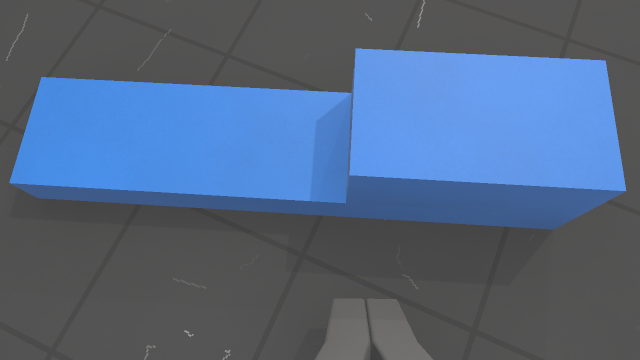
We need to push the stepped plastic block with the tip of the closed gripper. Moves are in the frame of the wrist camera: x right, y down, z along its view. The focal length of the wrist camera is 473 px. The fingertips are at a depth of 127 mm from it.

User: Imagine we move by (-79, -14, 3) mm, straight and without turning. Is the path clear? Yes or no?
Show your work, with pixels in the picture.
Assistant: Path of the gripper's tip: (364, 331) to (77, 275)
Height above the table: 9 mm to 12 mm
Nothing is in the way.
Answer: Yes

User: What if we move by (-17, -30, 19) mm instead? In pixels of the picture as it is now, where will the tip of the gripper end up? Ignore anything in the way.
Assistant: (304, 215)
